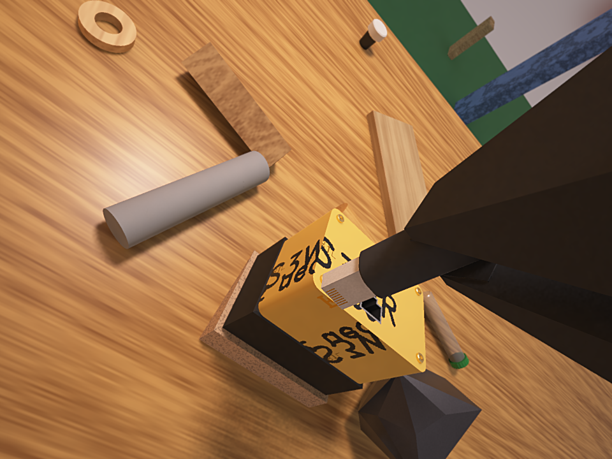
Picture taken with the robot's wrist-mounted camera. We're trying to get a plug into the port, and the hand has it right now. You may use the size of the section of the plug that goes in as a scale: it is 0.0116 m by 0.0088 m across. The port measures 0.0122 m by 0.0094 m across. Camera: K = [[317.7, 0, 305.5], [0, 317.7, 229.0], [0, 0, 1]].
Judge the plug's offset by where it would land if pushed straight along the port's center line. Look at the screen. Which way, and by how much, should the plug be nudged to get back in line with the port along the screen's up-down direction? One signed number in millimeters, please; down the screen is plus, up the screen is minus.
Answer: +10 mm

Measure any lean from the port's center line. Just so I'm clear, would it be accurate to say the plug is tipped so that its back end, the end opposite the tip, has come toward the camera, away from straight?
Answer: No

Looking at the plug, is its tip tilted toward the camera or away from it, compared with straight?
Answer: toward

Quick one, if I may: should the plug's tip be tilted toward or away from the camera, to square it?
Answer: Away

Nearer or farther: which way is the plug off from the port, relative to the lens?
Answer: Nearer

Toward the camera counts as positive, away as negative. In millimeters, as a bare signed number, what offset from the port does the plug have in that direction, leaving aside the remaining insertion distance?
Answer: 35
